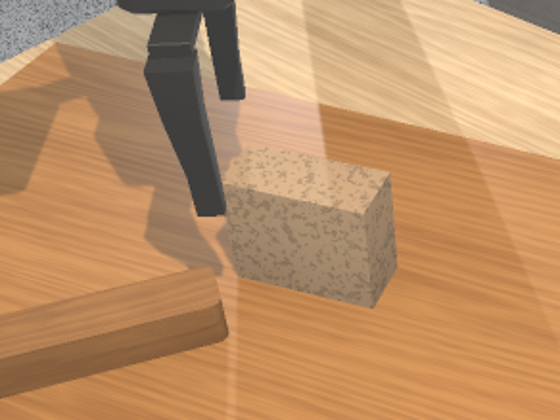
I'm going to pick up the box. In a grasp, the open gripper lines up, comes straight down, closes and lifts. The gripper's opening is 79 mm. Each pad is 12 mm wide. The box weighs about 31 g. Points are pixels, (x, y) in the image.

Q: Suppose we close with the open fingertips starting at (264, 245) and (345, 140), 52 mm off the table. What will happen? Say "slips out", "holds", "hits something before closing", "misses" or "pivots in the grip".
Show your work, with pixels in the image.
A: Way in: clear.
The fingers overlap it by 6 mm from their tips.
Width at the pads: 30 mm
Once gripped, the pads press on it head-on.
Weight: about 31 g
Center of mass: (311, 226), 2 mm horizontally from the middle of where it's gripped
The pads can hold that.
Answer: holds
